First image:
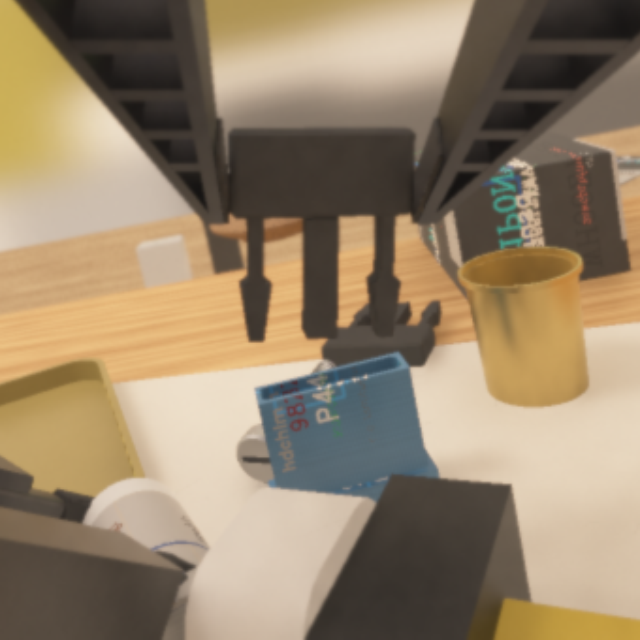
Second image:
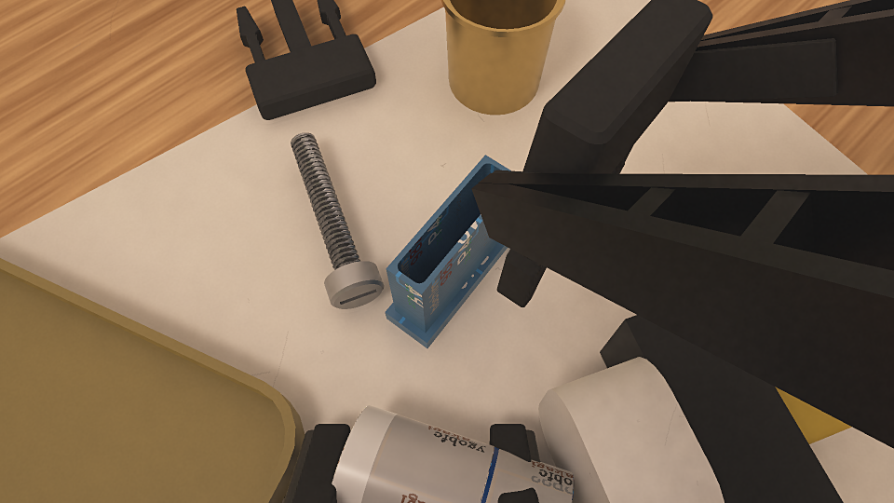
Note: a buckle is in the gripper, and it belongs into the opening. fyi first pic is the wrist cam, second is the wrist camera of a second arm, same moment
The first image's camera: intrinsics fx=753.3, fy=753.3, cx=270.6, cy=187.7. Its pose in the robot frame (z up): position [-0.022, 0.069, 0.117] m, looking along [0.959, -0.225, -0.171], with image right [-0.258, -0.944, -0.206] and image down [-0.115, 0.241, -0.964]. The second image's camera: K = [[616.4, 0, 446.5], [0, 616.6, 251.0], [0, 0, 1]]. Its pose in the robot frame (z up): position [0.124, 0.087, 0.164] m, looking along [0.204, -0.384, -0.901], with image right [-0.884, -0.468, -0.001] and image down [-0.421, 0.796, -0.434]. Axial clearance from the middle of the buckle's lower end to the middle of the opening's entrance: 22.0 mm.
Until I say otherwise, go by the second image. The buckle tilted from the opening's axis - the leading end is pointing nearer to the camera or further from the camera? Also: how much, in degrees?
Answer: nearer, 11°

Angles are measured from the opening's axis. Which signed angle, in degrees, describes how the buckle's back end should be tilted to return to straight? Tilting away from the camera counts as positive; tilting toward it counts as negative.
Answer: -11°

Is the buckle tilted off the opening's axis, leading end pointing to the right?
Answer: no

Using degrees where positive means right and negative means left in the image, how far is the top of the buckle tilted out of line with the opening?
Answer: 5°

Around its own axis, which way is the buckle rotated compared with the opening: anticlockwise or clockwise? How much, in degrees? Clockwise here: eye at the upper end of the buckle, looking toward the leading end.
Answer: 0°

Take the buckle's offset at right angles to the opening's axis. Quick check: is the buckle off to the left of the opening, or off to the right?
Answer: It's off to the right.

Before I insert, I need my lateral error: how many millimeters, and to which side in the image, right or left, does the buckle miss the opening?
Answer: 22 mm, right

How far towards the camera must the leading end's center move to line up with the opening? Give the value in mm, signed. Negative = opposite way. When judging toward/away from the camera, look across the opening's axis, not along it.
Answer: -14

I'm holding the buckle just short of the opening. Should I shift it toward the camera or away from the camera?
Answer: I should shift it away from the camera.

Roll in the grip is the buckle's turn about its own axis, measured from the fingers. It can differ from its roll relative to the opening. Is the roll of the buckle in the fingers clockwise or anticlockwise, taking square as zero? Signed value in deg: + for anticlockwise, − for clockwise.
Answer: 6
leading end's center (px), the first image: [319, 335]
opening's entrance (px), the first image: [330, 377]
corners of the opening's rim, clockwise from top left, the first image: [259, 388], [394, 355], [403, 366], [262, 401]
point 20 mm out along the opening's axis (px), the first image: [315, 305]
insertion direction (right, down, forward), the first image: [0.21, 0.96, 0.17]
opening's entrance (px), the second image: [455, 220]
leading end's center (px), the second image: [552, 246]
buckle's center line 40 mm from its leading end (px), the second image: [624, 84]
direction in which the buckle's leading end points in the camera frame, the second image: [-0.12, 0.57, 0.81]
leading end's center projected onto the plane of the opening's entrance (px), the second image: [537, 288]
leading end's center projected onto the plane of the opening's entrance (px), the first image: [338, 425]
